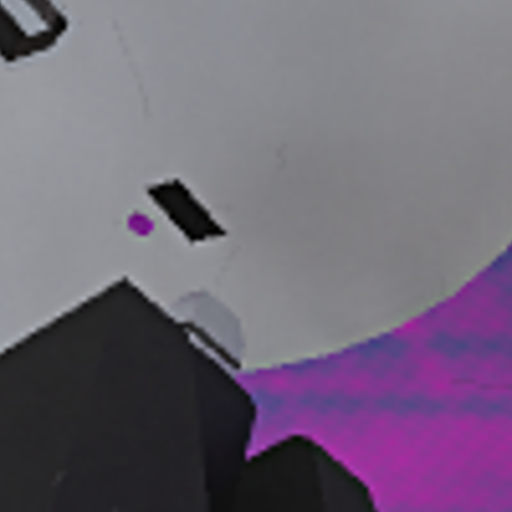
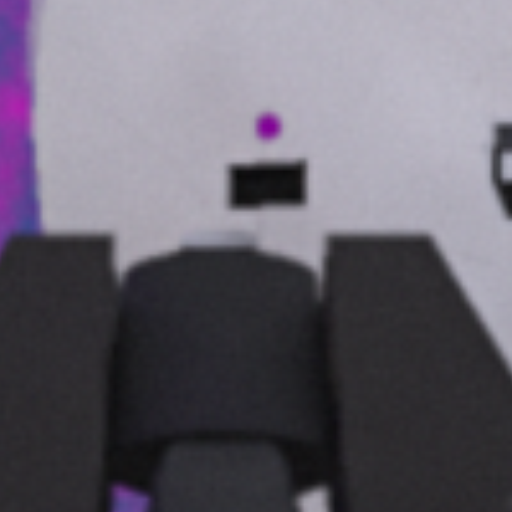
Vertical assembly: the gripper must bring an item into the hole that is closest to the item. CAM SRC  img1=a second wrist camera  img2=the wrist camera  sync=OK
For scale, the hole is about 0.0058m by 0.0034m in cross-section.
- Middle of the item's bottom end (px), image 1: (211, 306)
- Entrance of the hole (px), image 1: (185, 211)
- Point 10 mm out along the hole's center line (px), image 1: (134, 318)
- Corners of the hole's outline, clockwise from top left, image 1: (145, 189), (178, 180), (224, 233), (191, 241)
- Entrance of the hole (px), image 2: (267, 185)
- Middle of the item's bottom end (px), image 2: (218, 245)
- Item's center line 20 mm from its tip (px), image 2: (221, 404)
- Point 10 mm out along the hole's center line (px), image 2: (291, 248)
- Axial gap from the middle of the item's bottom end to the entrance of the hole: 6 mm
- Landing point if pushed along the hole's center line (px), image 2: (208, 210)
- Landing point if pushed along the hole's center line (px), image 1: (237, 247)
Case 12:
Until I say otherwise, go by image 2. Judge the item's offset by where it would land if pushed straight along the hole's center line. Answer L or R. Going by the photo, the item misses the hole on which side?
L
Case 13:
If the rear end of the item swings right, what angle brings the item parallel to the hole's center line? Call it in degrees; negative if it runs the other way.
7
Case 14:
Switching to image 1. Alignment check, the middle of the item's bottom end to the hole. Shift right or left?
Left
